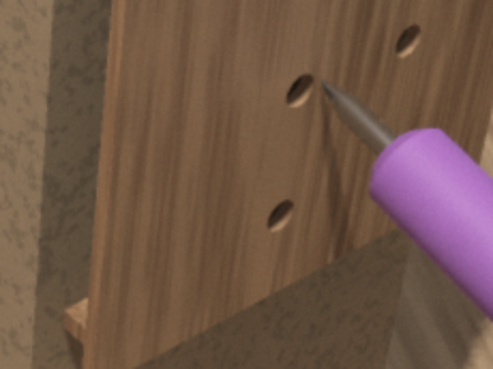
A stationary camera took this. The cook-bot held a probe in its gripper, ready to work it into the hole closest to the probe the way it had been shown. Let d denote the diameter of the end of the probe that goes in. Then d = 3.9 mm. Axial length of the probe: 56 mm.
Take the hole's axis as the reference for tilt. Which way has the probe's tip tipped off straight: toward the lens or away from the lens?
Toward the lens, by 5°.
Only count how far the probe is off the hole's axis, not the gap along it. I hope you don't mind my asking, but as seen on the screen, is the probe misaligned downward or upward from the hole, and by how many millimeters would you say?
Upward, 2.7 mm
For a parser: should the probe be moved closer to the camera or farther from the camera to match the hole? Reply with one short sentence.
It should be moved closer to the camera.
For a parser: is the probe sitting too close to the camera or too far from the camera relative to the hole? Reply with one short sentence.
It is too far from the camera.
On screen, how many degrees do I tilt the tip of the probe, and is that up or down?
10°, down
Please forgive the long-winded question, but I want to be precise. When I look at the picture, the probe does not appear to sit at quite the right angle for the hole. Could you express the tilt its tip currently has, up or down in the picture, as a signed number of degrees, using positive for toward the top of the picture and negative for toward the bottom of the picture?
+10°
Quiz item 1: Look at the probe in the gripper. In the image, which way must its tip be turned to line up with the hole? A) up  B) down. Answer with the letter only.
B
